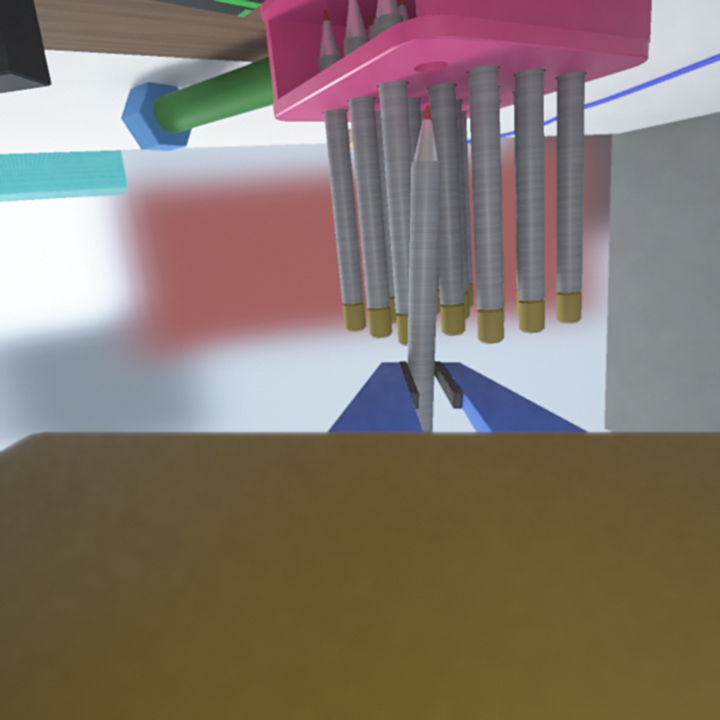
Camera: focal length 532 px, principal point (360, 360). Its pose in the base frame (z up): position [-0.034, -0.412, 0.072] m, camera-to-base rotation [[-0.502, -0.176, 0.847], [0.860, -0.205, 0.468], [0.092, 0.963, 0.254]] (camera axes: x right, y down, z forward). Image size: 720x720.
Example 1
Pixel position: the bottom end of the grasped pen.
(427, 105)
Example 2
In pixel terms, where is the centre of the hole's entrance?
(431, 66)
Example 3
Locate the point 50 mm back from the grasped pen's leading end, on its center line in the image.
(422, 294)
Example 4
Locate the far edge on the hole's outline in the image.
(431, 71)
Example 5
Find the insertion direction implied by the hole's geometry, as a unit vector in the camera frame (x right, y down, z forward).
[-0.09, -0.96, -0.25]
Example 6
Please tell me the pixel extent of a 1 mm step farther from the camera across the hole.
1.0
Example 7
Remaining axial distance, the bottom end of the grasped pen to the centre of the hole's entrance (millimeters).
8.9 mm
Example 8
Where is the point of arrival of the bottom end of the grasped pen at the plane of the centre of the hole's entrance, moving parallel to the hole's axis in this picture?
(425, 69)
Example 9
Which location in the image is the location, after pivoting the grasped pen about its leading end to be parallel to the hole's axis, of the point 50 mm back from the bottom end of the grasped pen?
(437, 292)
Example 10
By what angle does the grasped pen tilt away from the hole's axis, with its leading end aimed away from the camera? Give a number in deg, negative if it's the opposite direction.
+3
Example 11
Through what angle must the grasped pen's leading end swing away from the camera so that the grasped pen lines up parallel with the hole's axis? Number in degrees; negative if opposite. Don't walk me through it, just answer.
-3
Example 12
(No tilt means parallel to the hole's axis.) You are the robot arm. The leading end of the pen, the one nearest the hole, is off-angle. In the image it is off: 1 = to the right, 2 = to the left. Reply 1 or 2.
1
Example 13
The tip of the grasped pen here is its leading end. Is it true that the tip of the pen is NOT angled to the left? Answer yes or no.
yes
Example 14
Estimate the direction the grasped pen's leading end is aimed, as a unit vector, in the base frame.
[-0.01, 0.10, -0.99]
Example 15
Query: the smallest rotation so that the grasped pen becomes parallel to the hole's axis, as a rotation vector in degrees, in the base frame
[-6, 0, 0]
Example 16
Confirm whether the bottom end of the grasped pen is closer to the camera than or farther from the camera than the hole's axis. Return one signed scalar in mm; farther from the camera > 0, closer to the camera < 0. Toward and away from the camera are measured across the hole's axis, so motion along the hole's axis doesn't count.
+1.6
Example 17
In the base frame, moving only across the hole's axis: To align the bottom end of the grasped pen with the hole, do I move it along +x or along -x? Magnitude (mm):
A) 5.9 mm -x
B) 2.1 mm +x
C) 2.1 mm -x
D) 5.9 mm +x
C
